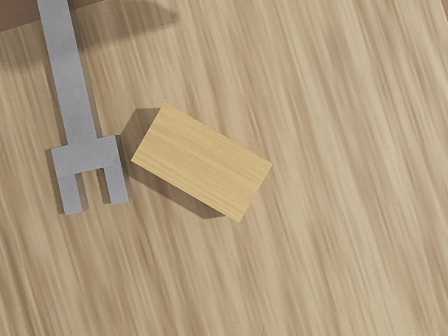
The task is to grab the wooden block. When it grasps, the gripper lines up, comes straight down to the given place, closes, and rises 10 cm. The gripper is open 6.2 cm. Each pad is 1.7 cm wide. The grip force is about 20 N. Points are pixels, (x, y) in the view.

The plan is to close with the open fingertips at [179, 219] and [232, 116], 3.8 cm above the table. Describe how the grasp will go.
The fingers miss it, and close on air.
